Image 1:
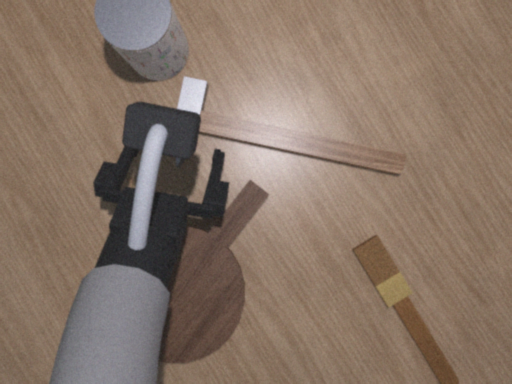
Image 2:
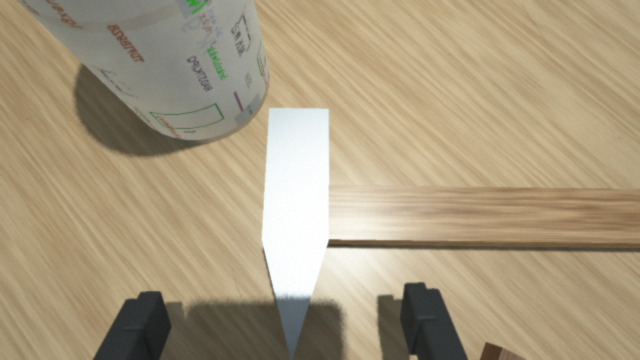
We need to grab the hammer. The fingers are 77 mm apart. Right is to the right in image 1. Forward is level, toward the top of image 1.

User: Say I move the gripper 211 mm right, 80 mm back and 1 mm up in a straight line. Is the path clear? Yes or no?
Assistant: Yes
